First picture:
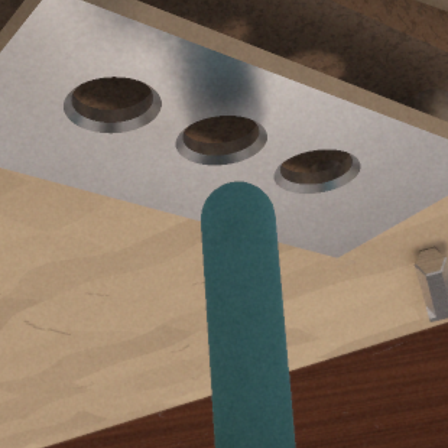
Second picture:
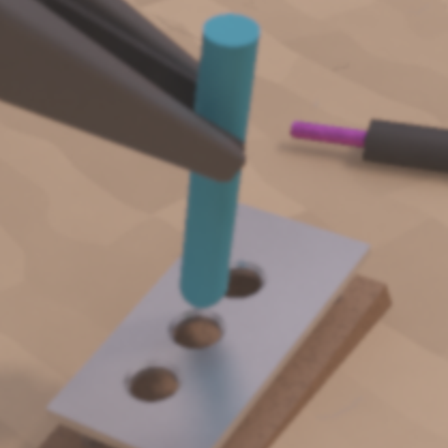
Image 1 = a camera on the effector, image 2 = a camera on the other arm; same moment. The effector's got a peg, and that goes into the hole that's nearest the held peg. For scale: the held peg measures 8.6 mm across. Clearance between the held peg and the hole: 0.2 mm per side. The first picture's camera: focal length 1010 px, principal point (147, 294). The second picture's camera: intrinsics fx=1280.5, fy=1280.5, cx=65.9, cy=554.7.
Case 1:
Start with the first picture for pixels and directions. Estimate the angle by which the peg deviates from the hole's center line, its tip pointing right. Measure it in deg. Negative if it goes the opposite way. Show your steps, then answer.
Tip at (235, 184)
20 mm back along its center line: (248, 352)
If it were straight, that would be at (251, 345)
The difference has a component of 3.6 px left
At about 9.17 px/mm, that's 3.6 / 9.17 = 0.4 mm
Its back end leans asin(0.4 / 20) = 1° that way, so its tip points right
So: +1
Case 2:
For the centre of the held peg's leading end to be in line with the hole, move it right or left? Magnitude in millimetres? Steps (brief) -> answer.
Tip at (235, 184), hole at (221, 141)
Gap along the axis ≈ 5.3 mm
Pushed straight in, it lands at (231, 145)
Its miss has a component of 9.7 px right
Scale that way ≈ 8.52 px/mm
Offset = 9.7 / 8.52 = 1.1 mm
So: left, 1.1 mm
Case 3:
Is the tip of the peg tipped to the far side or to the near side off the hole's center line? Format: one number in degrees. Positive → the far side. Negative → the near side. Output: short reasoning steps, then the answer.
If it were straight, the peg would be seen about 61° from end-on
It's seen about 68° from end-on
Its back end leans 68 - 61 = 7° to the far side, so its tip points to the near side
So: -7
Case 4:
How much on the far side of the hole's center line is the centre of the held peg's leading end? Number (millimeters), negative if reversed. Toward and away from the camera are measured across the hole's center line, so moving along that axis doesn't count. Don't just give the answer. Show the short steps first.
The first picture: tip at (235, 184), hole at (221, 141)
The second picture: tip at (201, 302), hole at (196, 328)
Let g be the gap along the axis, d the offset away from the first picture's camera, and s the offset to the right in the first picture
s ≈ 1.1 mm
In the first picture it looks 5.1 mm out along the axis: 0.85 g + 0.53 d = 5.1
In the second picture it looks 1.1 mm across the axis (right is positive): 1.0 d - 0.1 s = 1.1
Solving: g = 5.2 mm, d = 1.2 mm
So: +1.2
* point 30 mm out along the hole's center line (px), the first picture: (243, 384)
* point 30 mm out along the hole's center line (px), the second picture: (188, 196)
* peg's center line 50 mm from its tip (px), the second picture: (229, 52)
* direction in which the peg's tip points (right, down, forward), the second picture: [0.00, 0.59, 0.81]
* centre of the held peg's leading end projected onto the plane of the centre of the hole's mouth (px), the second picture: (202, 323)
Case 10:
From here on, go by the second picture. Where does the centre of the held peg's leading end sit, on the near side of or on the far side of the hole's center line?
far side
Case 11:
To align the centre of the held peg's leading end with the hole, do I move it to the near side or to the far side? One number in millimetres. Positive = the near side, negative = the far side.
+1.3
